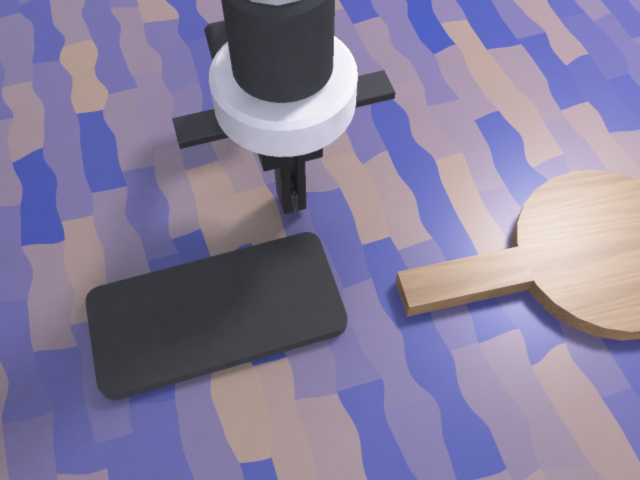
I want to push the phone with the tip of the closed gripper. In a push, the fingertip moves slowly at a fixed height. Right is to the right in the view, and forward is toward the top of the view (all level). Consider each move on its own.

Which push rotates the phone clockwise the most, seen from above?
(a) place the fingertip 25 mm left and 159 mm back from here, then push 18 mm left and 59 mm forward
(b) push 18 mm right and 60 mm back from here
(b)
